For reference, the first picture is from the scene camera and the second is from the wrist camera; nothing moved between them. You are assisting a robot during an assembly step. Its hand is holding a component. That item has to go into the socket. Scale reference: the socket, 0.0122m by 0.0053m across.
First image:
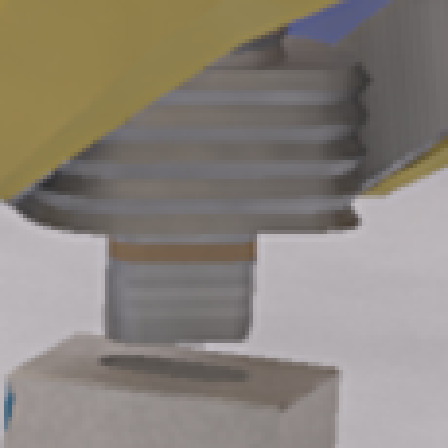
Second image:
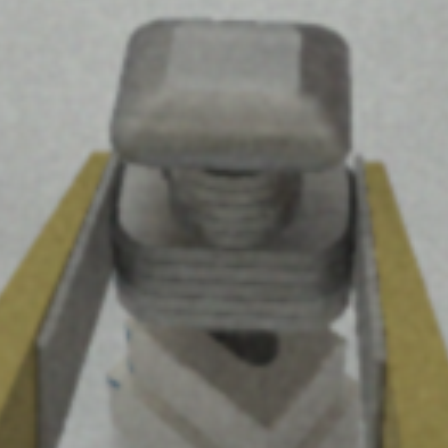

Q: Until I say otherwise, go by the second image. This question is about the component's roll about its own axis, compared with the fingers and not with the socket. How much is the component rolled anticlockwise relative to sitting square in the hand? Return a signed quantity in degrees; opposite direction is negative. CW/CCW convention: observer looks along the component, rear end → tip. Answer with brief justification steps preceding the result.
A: Across its tip, its midline runs from [188, 314] to [281, 318]
Square in the fingers, that would run from [188, 314] to [281, 318]
So it's rolled about 0°
Answer: 0

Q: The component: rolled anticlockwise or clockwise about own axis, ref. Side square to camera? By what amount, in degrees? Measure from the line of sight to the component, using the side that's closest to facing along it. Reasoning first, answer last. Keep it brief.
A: Across its tip, its midline runs from [188, 314] to [281, 318]
Square to the camera, that would run from [188, 316] to [281, 315]
So it's rolled about 4° clockwise
Answer: 4° clockwise

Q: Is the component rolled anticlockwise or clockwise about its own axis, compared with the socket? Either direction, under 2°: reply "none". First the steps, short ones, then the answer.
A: Across its tip, its midline runs from [188, 314] to [281, 318]
Matched to the socket, that would run from [200, 289] to [271, 343]
So it's rolled about 37° anticlockwise
Answer: Anticlockwise

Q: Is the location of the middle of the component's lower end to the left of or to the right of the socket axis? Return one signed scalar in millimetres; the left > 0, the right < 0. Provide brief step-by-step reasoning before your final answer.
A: Tip at [235, 316], socket at [235, 328]
Gap along the axis ≈ 2.5 mm
Pushed straight in, it lands at [235, 328]
Its miss has a component of 0.2 px to the left
Scale that way ≈ 8.44 px/mm
Offset = 0.2 / 8.44 = 0.0 mm
Answer: 0.0

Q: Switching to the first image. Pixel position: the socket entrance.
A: [175, 368]

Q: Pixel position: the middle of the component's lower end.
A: [177, 337]

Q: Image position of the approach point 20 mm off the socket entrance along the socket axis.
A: [190, 112]

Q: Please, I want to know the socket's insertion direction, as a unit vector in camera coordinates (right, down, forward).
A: [-0.08, 0.97, 0.24]

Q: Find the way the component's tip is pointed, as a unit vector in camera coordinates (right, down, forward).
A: [-0.08, 0.97, 0.24]

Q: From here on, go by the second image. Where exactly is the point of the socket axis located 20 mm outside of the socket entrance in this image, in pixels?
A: [235, 220]

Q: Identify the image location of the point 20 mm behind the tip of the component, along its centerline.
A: [235, 205]

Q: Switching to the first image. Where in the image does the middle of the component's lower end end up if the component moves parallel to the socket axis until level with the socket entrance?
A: [175, 368]
